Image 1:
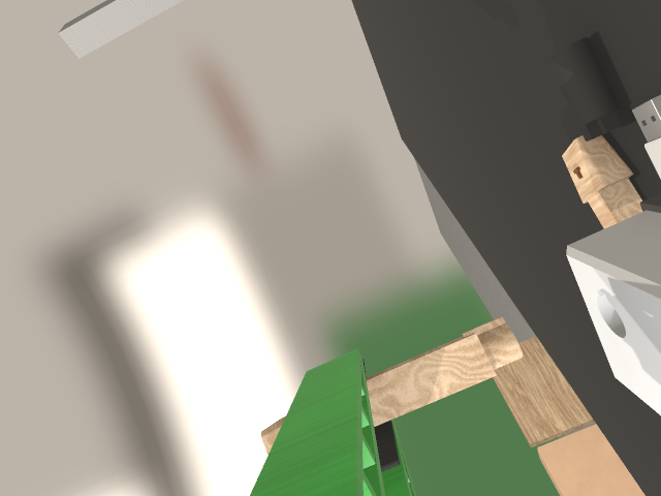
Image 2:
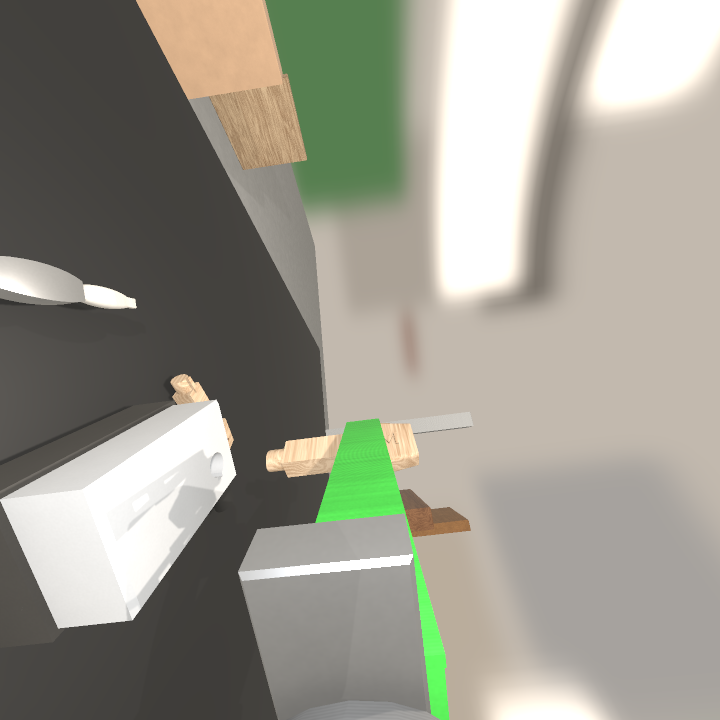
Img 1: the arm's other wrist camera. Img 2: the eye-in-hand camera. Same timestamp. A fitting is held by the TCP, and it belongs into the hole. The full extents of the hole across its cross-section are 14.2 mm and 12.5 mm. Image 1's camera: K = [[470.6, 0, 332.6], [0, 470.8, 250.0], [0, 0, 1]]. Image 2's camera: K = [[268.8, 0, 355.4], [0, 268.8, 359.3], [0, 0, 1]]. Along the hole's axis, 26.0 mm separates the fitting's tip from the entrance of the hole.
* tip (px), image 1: (513, 339)
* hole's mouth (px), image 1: (610, 316)
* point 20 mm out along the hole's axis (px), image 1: (542, 345)
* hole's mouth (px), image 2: (217, 464)
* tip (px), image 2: (269, 461)
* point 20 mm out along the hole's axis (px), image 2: (254, 460)
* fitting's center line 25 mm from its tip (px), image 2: (315, 455)
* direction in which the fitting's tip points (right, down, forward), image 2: [-0.99, 0.13, 0.03]
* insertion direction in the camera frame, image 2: [-0.99, 0.13, 0.03]
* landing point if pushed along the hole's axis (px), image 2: (221, 467)
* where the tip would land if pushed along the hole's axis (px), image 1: (600, 302)

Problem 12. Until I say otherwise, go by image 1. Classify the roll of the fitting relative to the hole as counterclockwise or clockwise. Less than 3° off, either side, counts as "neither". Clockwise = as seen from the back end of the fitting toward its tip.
counterclockwise

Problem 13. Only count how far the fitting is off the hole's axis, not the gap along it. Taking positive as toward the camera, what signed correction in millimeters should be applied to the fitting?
+1 mm

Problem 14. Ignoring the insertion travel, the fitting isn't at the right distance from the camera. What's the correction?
Bring it closer to the camera.
